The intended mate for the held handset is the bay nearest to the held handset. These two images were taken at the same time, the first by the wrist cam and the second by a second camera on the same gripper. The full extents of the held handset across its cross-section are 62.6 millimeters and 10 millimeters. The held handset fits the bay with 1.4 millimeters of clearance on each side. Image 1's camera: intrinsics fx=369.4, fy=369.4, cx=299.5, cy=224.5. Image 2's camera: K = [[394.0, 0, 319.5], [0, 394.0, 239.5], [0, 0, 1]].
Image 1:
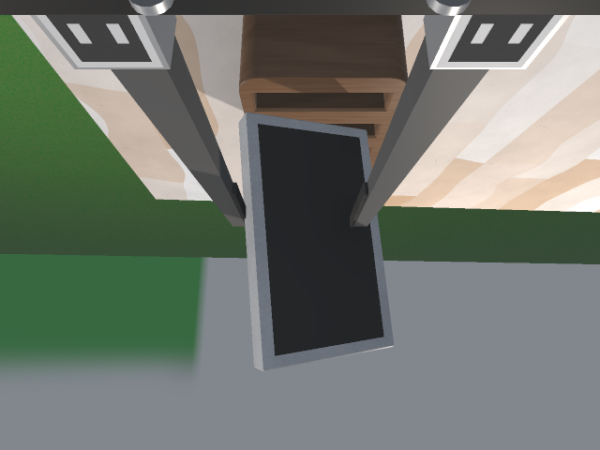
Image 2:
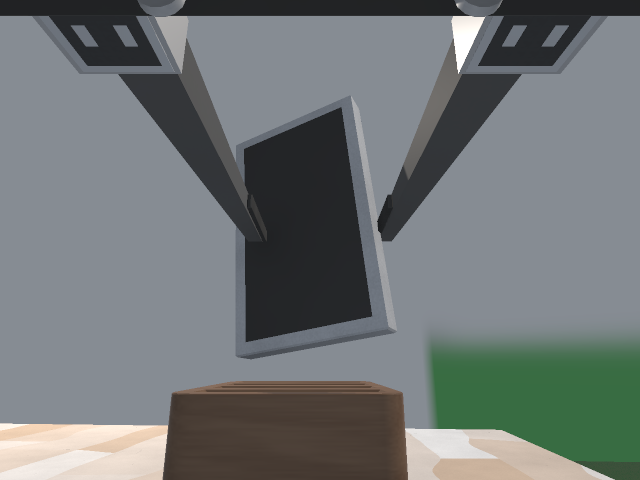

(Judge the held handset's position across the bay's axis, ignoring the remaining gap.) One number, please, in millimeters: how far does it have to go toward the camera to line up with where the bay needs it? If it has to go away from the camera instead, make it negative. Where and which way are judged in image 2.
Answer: -5 mm
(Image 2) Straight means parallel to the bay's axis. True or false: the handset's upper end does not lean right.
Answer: true
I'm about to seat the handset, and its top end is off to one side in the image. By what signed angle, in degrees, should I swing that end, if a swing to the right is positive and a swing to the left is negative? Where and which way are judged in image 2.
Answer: 5°
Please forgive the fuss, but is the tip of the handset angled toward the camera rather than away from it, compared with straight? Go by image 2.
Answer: Yes
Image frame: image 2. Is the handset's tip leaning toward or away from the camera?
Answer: It's leaning toward the camera.
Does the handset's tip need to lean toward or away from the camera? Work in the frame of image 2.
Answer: It needs to lean away from the camera.
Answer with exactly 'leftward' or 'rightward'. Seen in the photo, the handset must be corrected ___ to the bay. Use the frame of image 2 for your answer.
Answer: leftward
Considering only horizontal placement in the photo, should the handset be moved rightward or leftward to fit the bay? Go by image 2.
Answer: It should be moved leftward.
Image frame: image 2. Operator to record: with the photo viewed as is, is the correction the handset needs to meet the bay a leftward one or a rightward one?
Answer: Leftward
